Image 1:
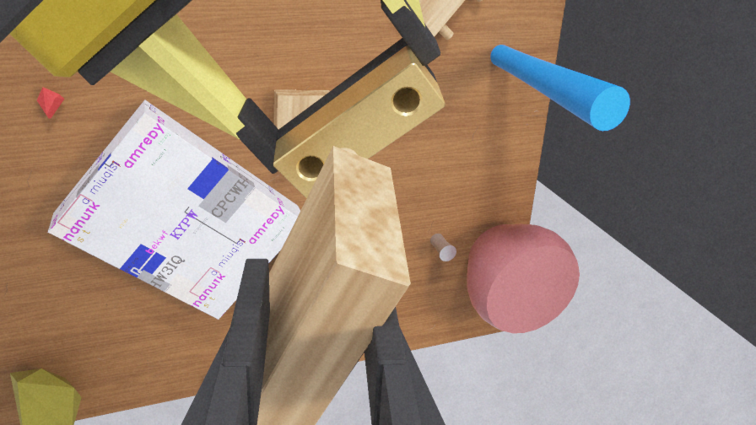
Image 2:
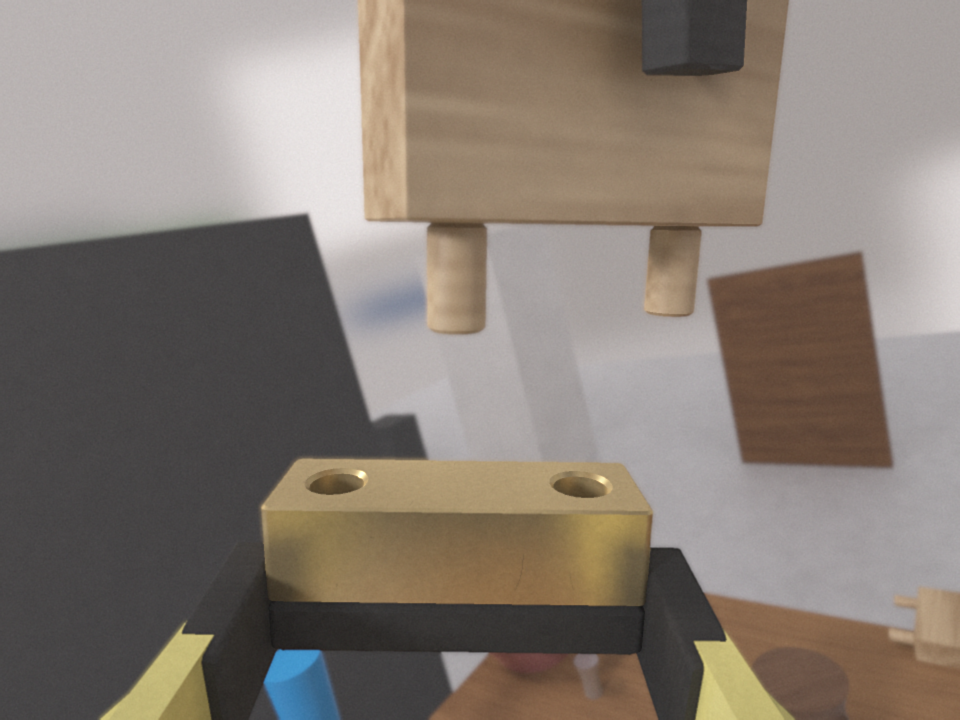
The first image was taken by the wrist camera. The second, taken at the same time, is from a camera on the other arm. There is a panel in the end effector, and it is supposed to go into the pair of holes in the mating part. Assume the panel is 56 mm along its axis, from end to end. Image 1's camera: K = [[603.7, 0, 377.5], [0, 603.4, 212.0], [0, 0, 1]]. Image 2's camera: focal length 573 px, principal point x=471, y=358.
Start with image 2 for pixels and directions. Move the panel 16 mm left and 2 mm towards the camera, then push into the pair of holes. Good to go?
No. Twist the panel 27.4° clockwise, as seen from its back end. Then make that move, and guide it straight in.

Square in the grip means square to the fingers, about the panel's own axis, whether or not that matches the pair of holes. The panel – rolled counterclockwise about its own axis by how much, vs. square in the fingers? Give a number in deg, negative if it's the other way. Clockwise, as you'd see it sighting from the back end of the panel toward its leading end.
-22.2
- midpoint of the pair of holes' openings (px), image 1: x=357, y=135
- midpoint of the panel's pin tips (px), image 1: x=317, y=211
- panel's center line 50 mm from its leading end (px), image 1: x=315, y=345
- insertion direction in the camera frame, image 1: [-0.07, -0.58, 0.81]
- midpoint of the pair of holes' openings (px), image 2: x=458, y=482
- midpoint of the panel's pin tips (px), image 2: x=573, y=321
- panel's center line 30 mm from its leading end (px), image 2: x=584, y=96
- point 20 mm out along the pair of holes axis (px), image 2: x=459, y=353
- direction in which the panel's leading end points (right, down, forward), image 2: [-0.01, 0.98, 0.22]
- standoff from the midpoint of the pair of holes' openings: 25 mm
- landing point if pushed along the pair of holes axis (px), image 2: x=565, y=481
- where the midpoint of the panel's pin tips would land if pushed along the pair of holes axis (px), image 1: x=317, y=165
